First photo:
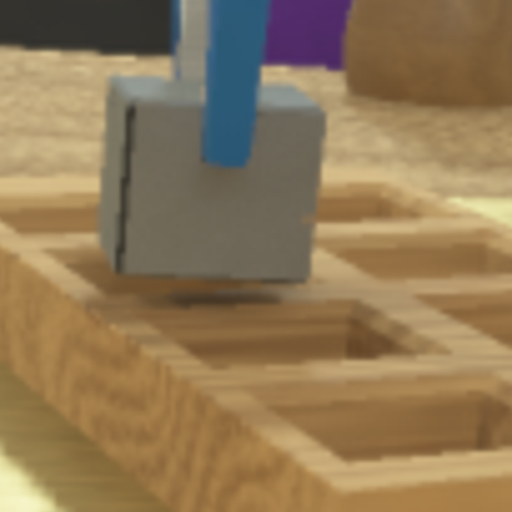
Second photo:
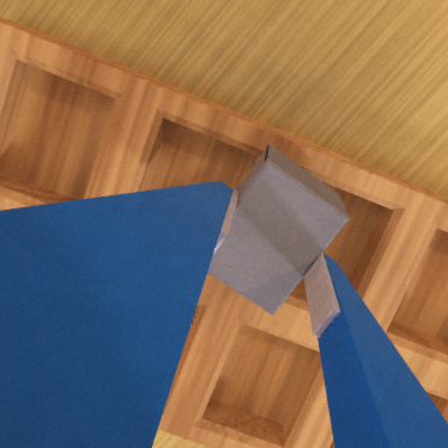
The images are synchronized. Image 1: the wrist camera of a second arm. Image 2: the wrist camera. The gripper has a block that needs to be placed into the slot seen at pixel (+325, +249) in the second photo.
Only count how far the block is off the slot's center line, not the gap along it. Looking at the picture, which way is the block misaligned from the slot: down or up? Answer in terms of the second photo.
Up
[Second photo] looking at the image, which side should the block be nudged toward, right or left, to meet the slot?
right
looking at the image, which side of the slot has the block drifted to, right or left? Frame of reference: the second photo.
left
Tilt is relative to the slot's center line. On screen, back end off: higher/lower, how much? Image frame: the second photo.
Lower, 2°
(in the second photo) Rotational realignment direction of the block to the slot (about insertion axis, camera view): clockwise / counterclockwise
counterclockwise
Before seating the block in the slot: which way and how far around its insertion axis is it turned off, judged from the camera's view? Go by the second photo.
clockwise 14°
